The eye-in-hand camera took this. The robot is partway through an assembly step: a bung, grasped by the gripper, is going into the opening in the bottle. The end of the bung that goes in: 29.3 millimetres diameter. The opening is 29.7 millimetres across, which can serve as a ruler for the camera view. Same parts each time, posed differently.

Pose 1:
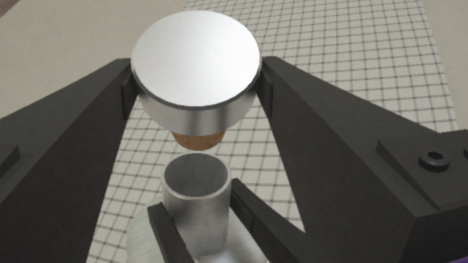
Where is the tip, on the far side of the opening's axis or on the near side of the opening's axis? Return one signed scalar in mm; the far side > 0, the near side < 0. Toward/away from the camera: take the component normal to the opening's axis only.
-2.6
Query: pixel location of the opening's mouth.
[196, 173]
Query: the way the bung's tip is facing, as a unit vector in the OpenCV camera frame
[0.01, 0.64, 0.77]

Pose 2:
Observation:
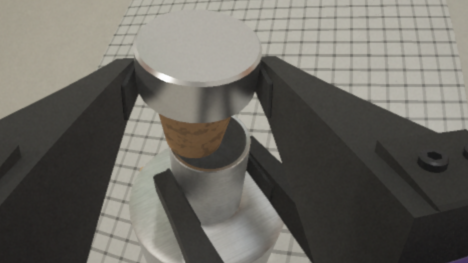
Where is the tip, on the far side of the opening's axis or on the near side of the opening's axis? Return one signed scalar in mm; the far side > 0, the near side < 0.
+0.7
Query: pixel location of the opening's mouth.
[209, 138]
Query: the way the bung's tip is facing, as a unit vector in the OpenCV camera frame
[-0.04, 0.79, 0.61]

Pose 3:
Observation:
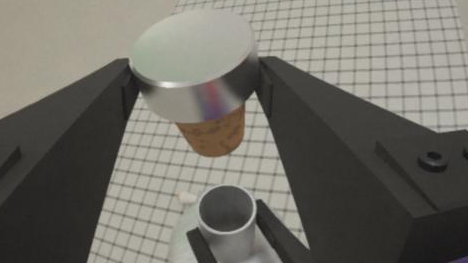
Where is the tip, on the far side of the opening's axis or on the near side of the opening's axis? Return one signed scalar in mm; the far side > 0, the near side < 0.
-3.9
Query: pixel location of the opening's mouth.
[226, 207]
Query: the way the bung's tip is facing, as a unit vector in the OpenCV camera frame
[0.21, 0.78, 0.59]

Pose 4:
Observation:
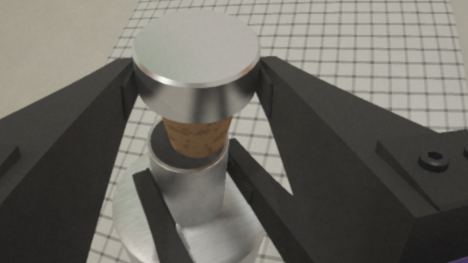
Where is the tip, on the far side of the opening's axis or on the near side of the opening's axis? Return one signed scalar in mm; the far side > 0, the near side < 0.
+1.3
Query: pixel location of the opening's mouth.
[187, 138]
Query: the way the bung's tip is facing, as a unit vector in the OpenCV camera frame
[0.00, 0.78, 0.62]

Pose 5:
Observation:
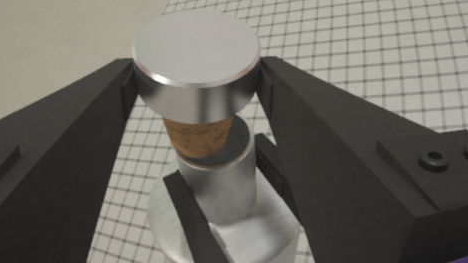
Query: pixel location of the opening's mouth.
[213, 136]
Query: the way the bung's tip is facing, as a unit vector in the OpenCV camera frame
[0.00, 0.78, 0.62]

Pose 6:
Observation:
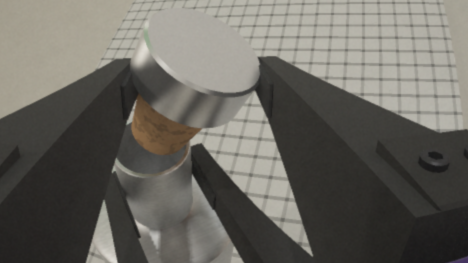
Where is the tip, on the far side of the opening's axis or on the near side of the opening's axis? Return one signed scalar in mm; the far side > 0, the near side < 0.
+1.2
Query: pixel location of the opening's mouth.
[149, 143]
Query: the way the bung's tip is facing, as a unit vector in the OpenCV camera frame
[-0.40, 0.71, 0.58]

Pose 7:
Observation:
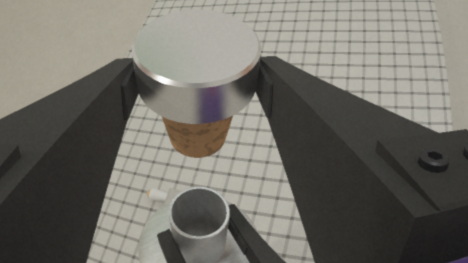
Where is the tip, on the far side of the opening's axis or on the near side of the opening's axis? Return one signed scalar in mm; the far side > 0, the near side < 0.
0.0
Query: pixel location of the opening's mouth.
[199, 211]
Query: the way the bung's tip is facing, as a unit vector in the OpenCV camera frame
[0.00, 0.78, 0.62]

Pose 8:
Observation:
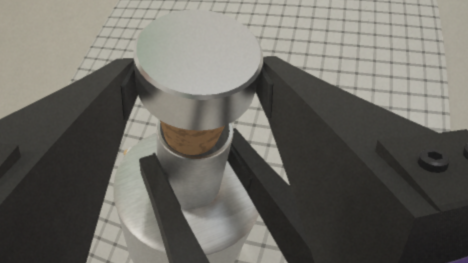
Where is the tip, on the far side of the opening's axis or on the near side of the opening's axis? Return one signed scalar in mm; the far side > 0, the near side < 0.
-5.6
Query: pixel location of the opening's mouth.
[194, 127]
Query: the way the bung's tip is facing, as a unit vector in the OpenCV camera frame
[-0.07, 0.72, 0.69]
